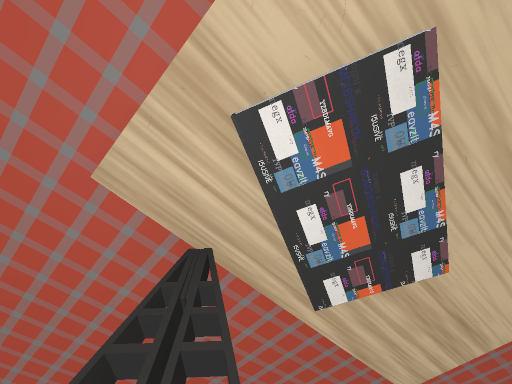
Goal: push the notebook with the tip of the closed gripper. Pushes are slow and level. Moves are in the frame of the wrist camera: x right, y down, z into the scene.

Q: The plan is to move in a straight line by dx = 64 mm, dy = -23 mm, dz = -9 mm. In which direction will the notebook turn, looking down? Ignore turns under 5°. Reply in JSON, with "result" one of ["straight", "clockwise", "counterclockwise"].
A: {"result": "straight"}

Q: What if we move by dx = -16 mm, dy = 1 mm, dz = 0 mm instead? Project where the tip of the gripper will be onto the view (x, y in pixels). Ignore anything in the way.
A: (173, 257)
